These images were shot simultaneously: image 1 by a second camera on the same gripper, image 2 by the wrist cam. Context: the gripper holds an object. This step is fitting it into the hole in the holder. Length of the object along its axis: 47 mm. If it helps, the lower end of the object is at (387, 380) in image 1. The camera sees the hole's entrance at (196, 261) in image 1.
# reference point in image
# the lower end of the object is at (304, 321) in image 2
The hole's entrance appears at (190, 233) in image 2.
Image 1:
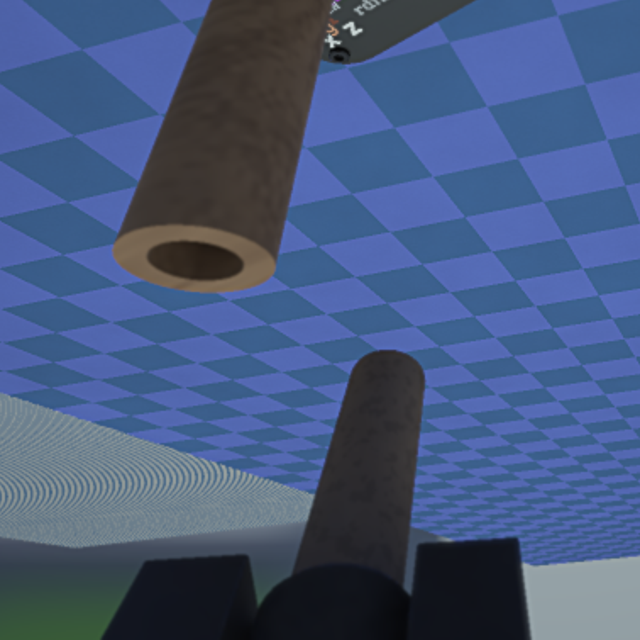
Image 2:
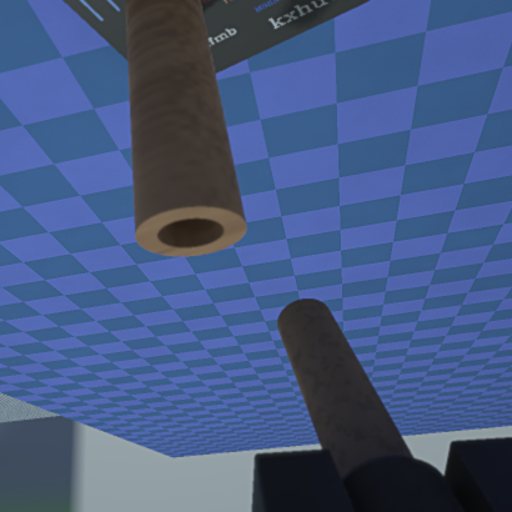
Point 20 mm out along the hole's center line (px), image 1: (141, 441)
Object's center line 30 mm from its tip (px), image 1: (340, 618)
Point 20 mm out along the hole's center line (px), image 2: (207, 365)
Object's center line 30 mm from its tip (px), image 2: (385, 496)
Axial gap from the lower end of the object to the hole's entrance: 9.2 mm
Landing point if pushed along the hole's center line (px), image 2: (291, 272)
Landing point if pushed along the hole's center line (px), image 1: (393, 314)
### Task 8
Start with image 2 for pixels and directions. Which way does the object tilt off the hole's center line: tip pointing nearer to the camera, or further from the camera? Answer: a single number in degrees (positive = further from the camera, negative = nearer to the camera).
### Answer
29
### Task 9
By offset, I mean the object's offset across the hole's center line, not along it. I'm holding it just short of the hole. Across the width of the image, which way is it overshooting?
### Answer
To the right.
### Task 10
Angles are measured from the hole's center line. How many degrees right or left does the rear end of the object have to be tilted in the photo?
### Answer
7° left.
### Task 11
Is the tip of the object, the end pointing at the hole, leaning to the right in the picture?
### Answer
No
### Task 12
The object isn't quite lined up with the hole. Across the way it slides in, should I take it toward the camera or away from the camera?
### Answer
toward
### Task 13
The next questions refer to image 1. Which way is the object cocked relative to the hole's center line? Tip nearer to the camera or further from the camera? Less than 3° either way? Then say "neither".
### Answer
Further
